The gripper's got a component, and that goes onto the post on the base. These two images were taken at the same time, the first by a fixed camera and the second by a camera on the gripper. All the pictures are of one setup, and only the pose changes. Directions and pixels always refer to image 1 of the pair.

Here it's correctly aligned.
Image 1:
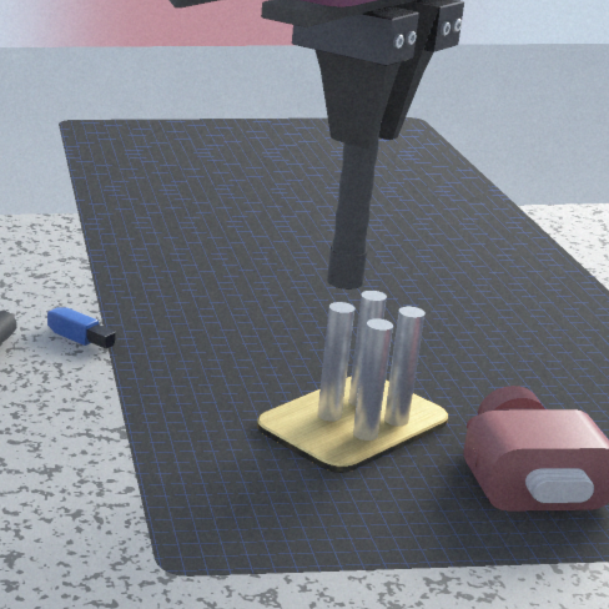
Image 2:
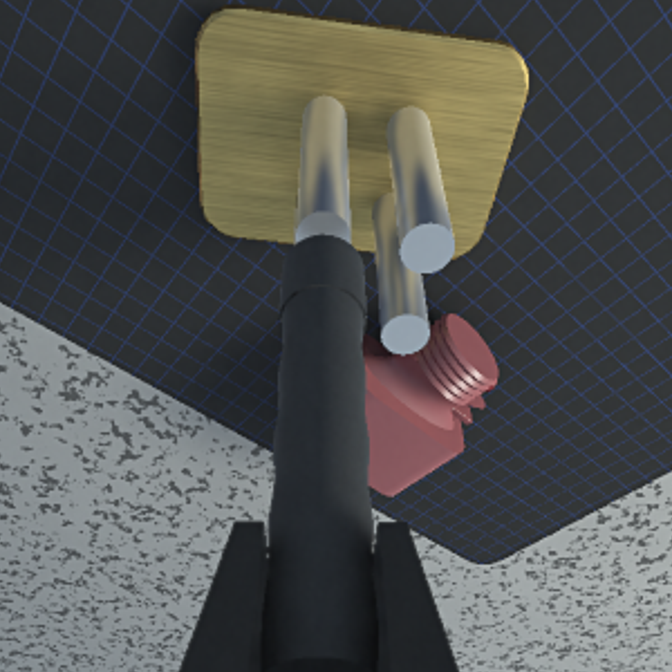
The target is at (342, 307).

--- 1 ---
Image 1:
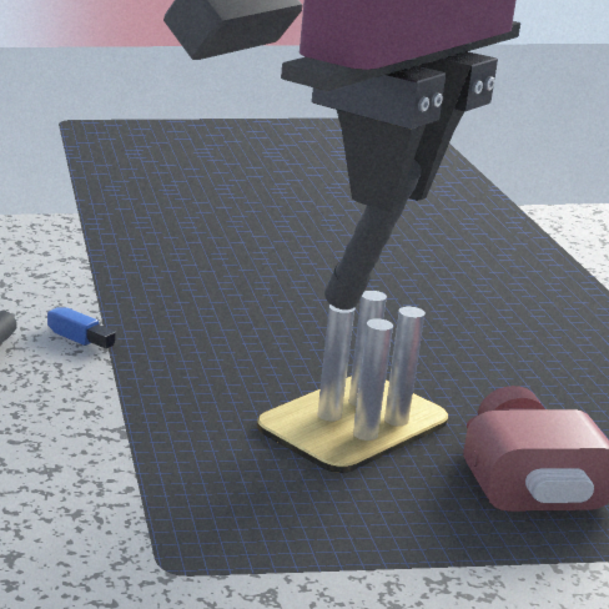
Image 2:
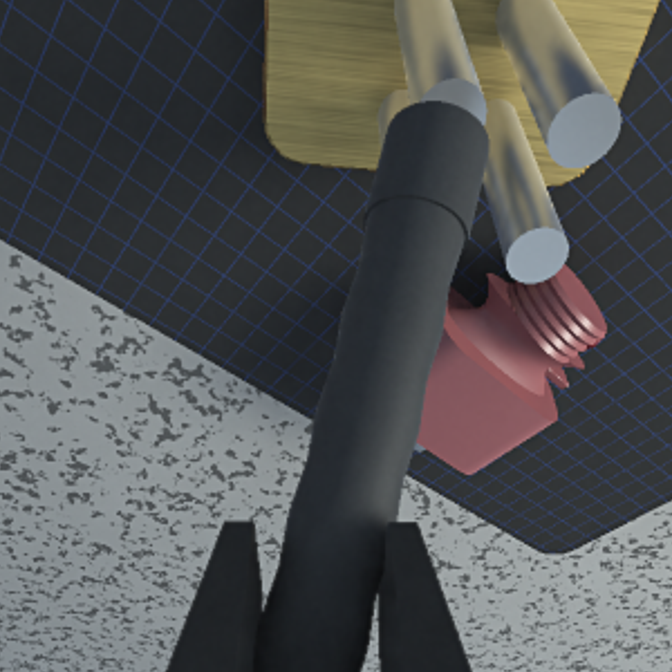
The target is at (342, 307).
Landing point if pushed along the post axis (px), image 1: (340, 309)

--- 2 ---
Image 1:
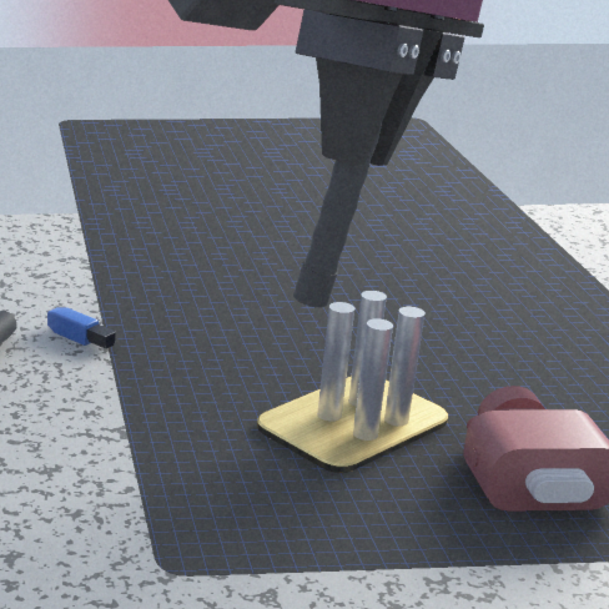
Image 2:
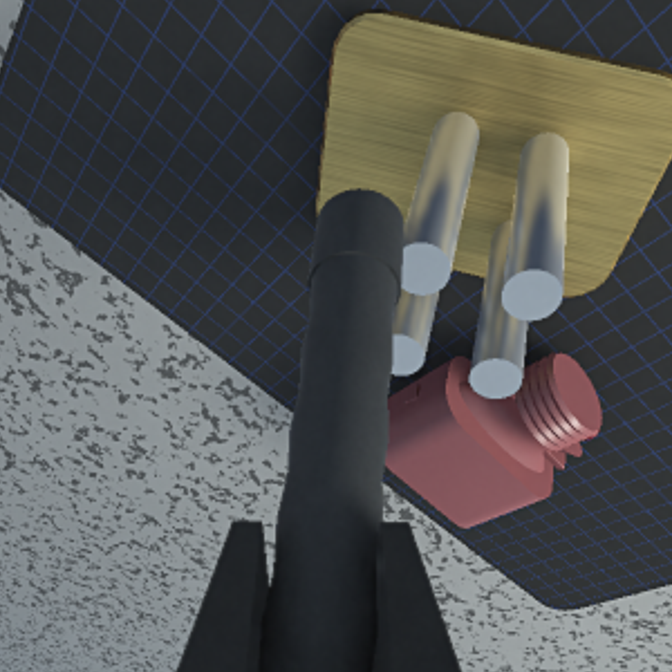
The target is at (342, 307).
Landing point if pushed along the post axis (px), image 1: (309, 308)

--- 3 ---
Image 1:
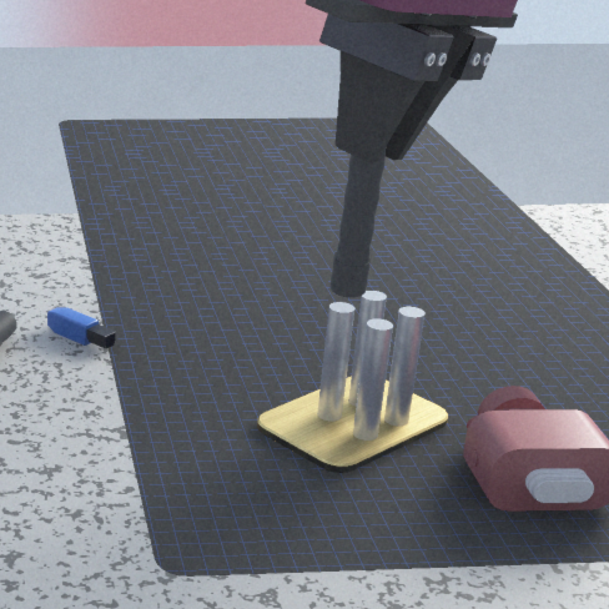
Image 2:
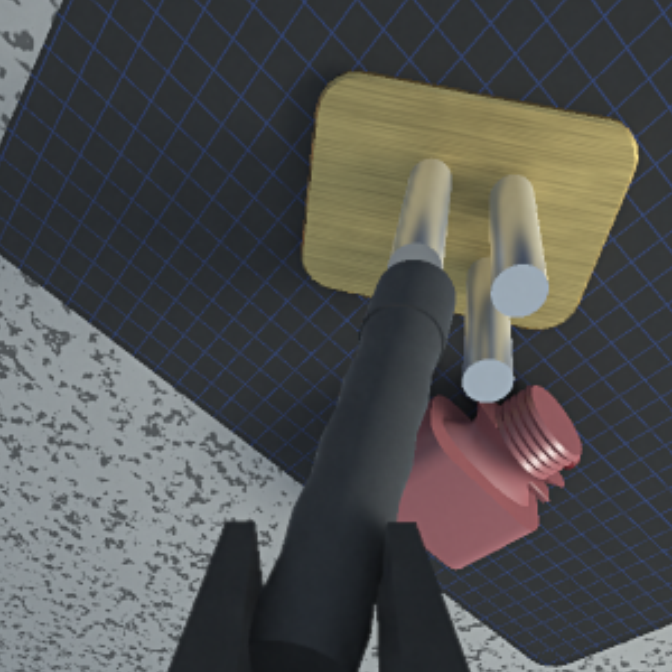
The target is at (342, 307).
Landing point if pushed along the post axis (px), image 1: (345, 307)

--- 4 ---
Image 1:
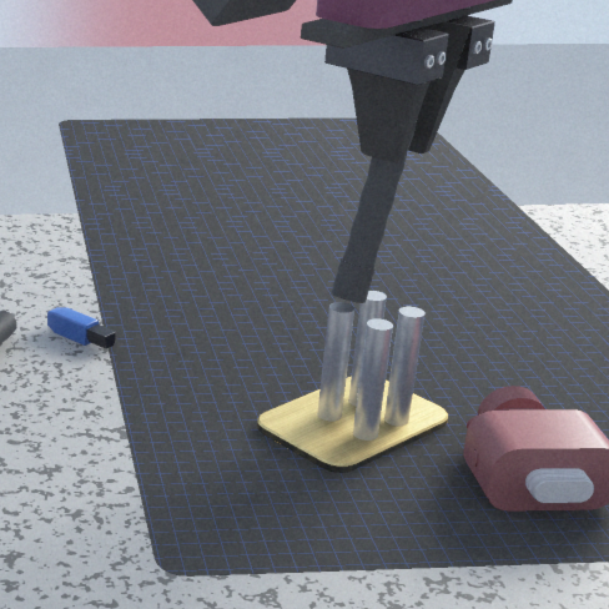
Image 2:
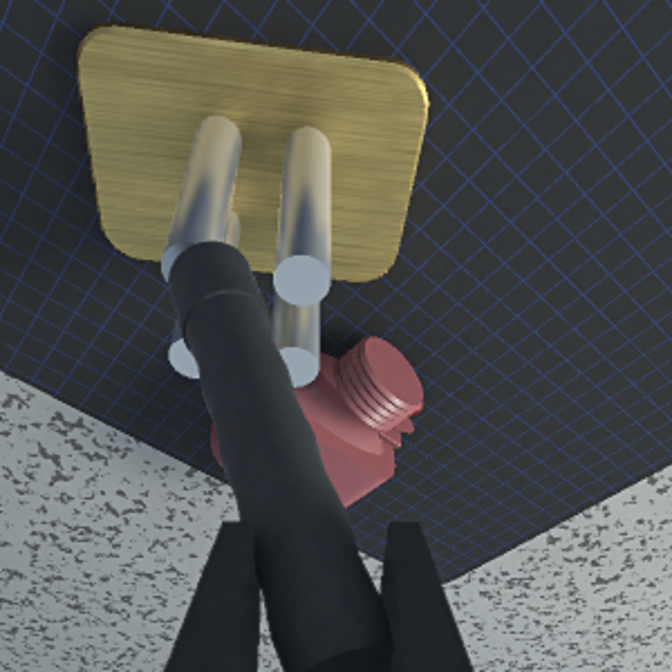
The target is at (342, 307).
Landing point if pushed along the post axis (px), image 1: (347, 304)

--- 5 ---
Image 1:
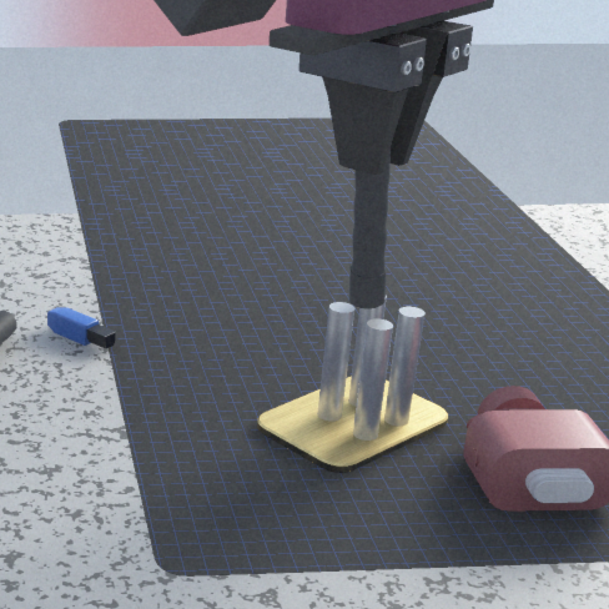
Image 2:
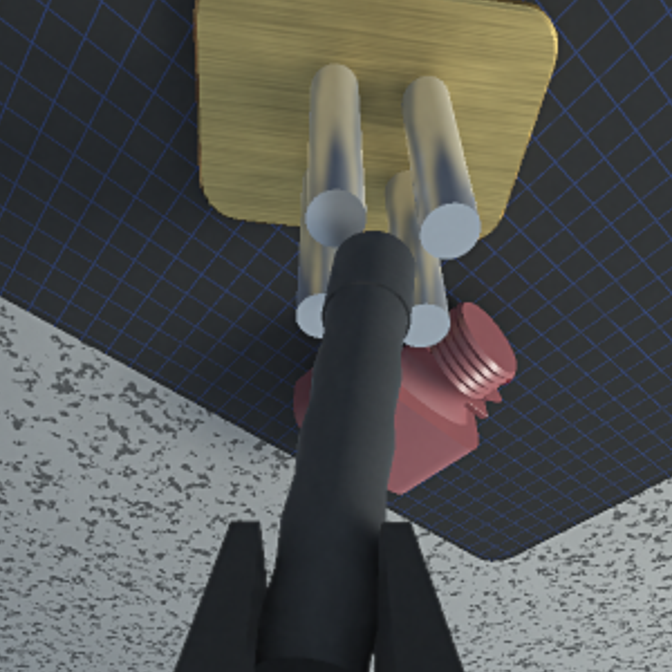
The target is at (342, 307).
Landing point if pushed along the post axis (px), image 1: (365, 308)
